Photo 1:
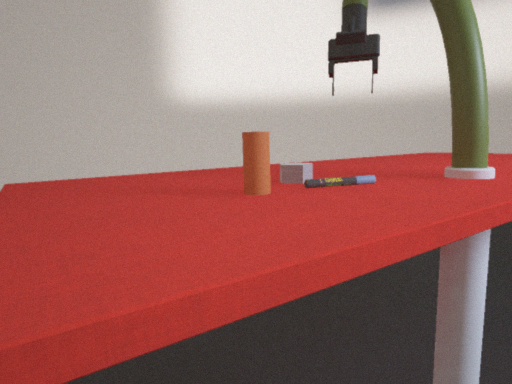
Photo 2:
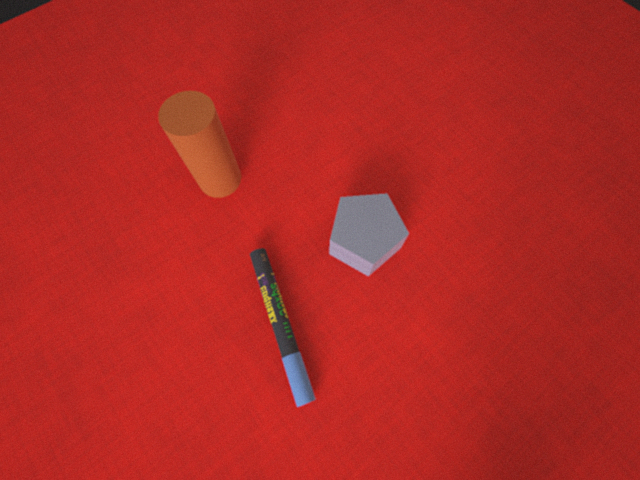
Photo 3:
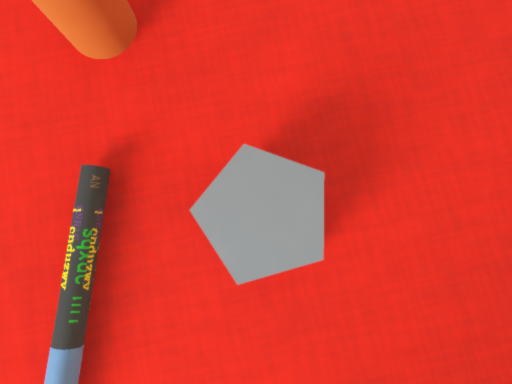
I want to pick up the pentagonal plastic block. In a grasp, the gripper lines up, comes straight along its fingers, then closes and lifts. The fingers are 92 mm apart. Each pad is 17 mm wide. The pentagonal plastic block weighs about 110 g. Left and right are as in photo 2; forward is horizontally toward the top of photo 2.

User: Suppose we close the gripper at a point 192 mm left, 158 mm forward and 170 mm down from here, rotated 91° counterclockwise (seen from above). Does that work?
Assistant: Yes.
